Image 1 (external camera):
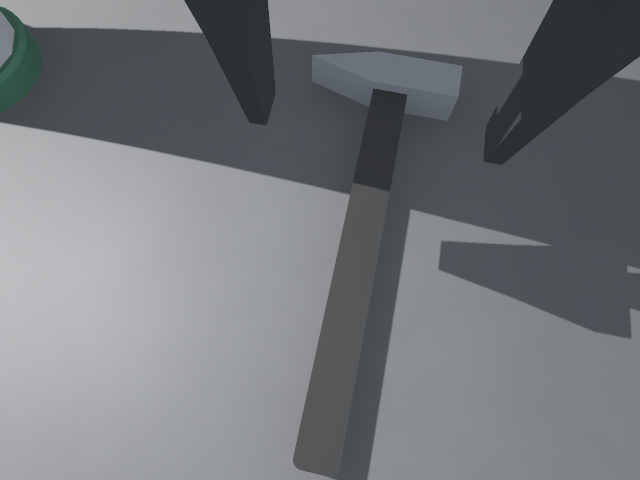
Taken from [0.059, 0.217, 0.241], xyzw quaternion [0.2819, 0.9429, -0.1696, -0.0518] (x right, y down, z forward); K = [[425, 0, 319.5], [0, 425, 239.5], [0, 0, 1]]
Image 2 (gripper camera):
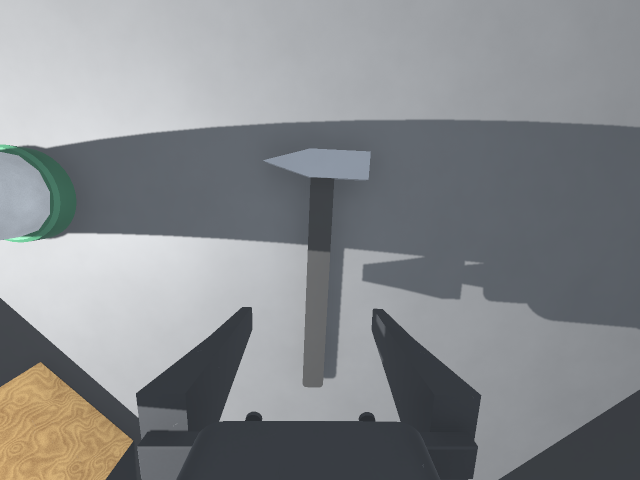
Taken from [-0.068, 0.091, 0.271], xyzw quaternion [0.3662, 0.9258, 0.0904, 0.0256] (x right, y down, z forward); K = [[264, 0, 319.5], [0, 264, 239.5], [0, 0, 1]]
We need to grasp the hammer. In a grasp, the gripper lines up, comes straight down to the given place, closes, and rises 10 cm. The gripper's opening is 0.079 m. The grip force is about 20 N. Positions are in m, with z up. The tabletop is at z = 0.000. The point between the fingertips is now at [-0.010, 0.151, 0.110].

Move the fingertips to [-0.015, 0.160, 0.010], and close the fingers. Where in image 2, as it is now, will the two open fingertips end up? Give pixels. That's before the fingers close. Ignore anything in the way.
[284, 274] and [360, 275]

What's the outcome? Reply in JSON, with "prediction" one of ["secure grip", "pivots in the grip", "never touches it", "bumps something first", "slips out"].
{"prediction": "pivots in the grip"}
